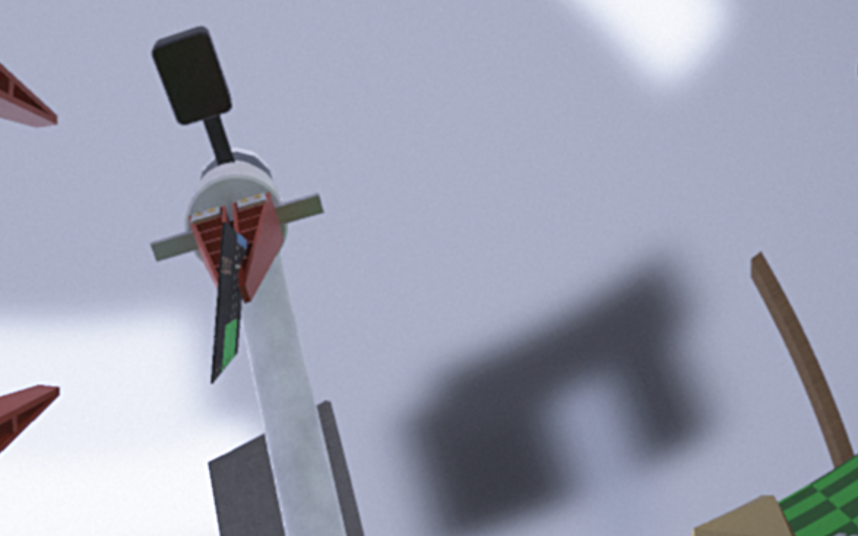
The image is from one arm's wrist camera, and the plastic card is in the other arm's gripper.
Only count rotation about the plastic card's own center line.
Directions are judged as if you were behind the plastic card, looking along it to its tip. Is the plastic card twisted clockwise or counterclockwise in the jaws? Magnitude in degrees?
Counterclockwise, 20°

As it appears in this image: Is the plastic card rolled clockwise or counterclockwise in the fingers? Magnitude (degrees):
Clockwise, 20°

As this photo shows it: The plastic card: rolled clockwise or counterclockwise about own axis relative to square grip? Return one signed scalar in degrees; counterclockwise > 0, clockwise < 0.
-20
